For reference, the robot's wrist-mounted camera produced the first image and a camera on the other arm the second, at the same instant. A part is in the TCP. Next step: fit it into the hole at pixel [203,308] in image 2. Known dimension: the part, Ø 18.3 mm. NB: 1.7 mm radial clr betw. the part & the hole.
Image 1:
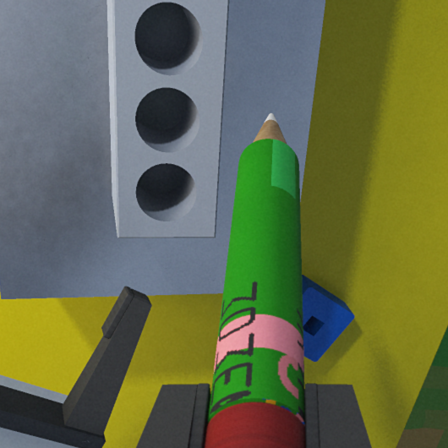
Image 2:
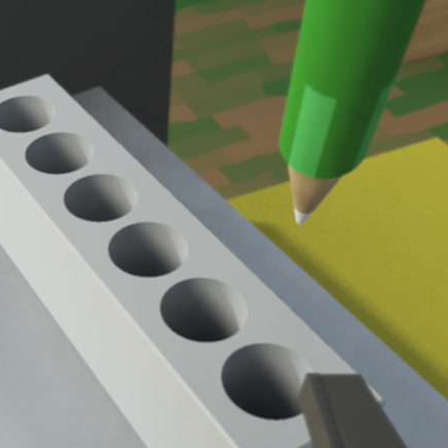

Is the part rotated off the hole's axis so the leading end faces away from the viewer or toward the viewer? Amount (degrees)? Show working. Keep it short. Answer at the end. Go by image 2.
If it were straight, the part would be seen about 49° from end-on
It's seen about 30° from end-on
Its back end leans 49 - 30 = 19° toward the viewer, so its leading end points away from the viewer
Final answer: 19° away
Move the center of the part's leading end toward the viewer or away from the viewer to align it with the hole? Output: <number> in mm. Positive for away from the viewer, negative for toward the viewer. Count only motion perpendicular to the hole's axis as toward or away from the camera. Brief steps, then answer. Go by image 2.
Image 2: leading end at [300, 221], hole at [203, 308]
Image 1: leading end at [271, 115], hole at [167, 120]
Let g be the gap along the axis, d the offset away from image 2's camera, and s the offset to the right in image 2
s ≈ 19.7 mm
In image 2 it looks 25.8 mm out along the axis: 0.66 g + 0.75 d - 0.06 s = 25.8
In image 1 it looks 32.5 mm across the axis (right is positive): 0.96 d + 0.28 s = 32.5
Solving: g = 8.9 mm, d = 28.1 mm
Final answer: -28.1
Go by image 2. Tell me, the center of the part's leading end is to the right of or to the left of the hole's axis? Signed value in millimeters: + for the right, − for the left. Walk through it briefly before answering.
Leading end at [300, 221], hole at [203, 308]
Gap along the axis ≈ 9.0 mm
Pushed straight in, it lands at [294, 246]
Its miss has a component of 77.4 px to the right
Scale that way ≈ 3.94 px/mm
Offset = 77.4 / 3.94 = 19.6 mm
Final answer: +19.6
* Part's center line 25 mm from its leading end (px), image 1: [269, 150]
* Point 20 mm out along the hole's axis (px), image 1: [175, 135]
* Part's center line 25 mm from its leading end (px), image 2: [315, 168]
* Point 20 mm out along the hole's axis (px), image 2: [210, 252]
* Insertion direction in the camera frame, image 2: [0.06, 0.66, 0.75]
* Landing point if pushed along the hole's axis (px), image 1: [265, 110]
